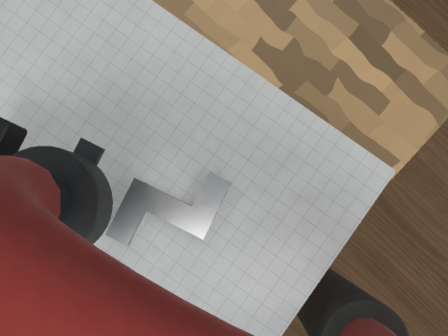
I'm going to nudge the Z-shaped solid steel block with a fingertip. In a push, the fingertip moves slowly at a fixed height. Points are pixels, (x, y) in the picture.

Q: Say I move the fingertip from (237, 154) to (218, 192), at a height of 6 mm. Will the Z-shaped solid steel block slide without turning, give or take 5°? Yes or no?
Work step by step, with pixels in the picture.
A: In the picture, it goes mostly down.
The center of mass is at (169, 208).
The push's line passes right of the center of mass.
Pushing down, right of the center of mass, turns it clockwise.
Answer: No
